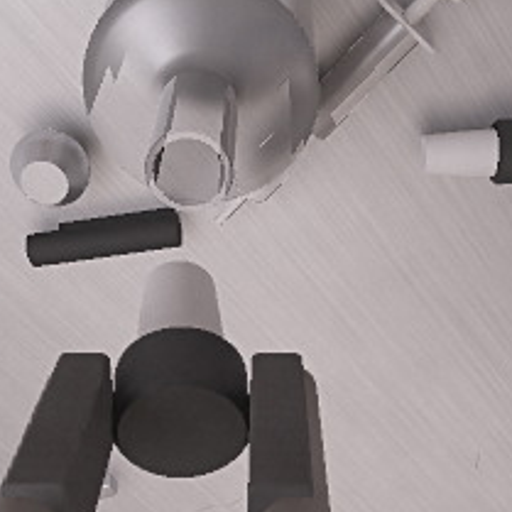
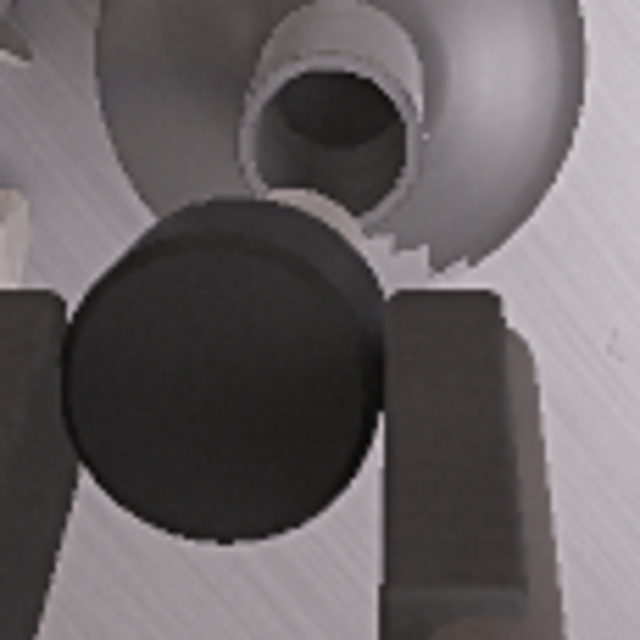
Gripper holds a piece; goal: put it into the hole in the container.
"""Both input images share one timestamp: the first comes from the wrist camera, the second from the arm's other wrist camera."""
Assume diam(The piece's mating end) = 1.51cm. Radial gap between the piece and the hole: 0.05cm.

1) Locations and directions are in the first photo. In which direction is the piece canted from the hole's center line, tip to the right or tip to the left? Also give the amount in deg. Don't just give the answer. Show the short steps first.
Tip at (179, 290)
30 mm back along its center line: (181, 403)
If it were straight, that would be at (164, 397)
The difference has a component of 18.2 px to the right
At about 6.51 px/mm, that's 18.2 / 6.51 = 2.8 mm
Its back end leans asin(2.8 / 30) = 5° that way, so its tip points to the left
=> left, 5 degrees
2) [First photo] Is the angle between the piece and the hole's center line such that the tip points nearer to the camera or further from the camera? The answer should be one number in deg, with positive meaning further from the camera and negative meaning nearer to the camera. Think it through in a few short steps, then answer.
If it were straight, the piece would be seen about 33° from end-on
It's seen about 35° from end-on
Its back end leans 35 - 33 = 2° further from the camera, so its tip points nearer to the camera
=> -2
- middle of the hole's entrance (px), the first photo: (189, 173)
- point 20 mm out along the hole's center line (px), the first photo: (182, 217)
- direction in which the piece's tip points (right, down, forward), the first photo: [-0.08, -0.67, 0.74]
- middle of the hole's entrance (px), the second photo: (329, 145)
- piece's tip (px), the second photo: (292, 267)
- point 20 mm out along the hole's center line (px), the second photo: (323, 190)
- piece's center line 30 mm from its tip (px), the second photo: (232, 366)
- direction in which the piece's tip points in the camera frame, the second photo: [0.08, -0.29, 0.95]
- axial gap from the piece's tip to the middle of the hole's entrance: 47.2 mm
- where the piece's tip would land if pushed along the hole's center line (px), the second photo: (314, 144)
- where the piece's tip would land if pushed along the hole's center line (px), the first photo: (196, 173)
